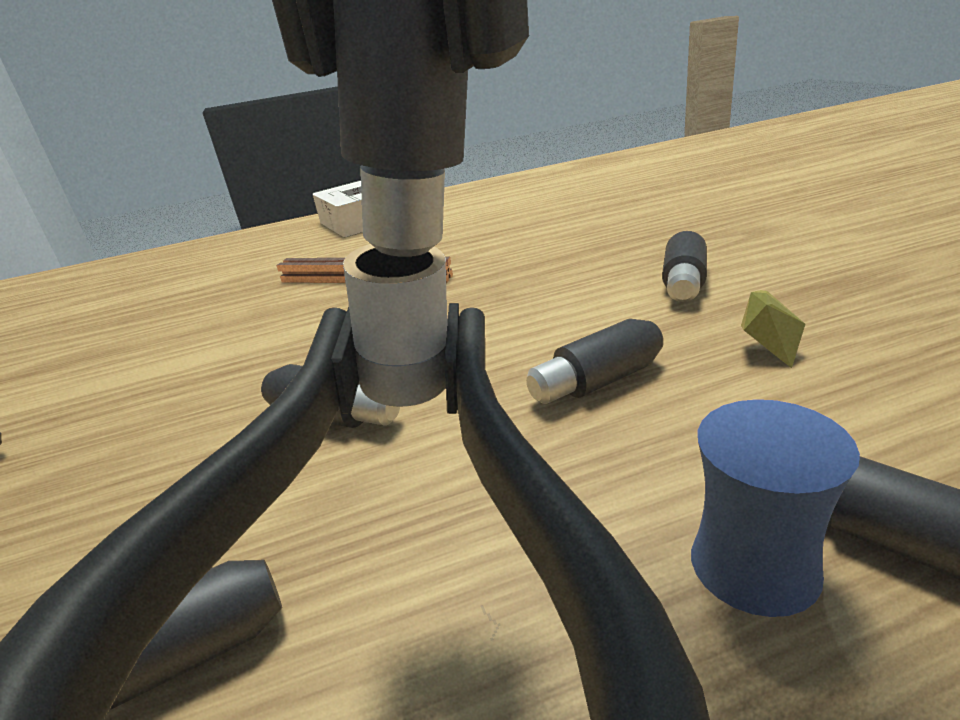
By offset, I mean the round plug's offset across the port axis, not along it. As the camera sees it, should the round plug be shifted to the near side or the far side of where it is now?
the far side
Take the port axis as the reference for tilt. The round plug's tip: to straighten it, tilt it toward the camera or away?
Away, by 3°.
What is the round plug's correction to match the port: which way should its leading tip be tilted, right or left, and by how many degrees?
Right, 4 degrees
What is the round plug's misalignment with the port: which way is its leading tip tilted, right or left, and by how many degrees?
Left, 4 degrees
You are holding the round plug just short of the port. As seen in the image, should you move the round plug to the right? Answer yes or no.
No
